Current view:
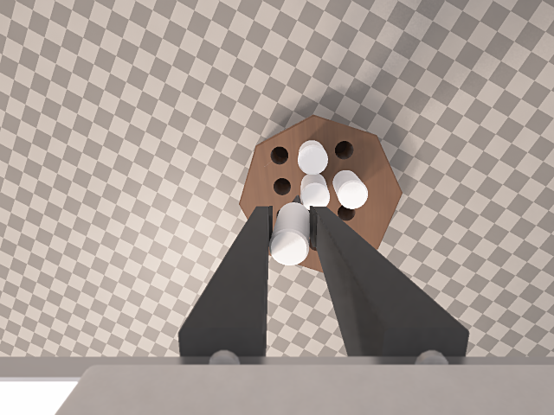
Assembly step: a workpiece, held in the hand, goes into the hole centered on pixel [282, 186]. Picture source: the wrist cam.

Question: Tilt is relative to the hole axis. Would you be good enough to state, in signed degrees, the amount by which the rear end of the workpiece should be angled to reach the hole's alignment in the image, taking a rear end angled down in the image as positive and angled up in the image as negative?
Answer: -3°
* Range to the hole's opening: 23.8 cm

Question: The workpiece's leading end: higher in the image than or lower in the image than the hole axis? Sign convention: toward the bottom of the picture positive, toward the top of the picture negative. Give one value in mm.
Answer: 1.7
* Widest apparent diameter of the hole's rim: 18 px
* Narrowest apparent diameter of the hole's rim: 17 px
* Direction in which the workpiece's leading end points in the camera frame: [0.12, -0.32, 0.94]

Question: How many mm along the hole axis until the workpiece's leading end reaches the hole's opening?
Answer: Unclear from nearly end-on: about 19 to 44 mm. A side view would settle it.

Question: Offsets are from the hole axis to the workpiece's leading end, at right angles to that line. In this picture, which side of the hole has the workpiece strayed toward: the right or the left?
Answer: It has strayed toward the right.

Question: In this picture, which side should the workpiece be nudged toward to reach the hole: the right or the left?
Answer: It should be nudged toward the left.
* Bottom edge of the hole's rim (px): (282, 195)
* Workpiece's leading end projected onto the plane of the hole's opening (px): (298, 189)

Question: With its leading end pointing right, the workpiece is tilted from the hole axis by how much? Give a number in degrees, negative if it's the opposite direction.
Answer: 2
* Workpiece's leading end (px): (297, 196)
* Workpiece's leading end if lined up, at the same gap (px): (279, 193)
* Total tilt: 3°
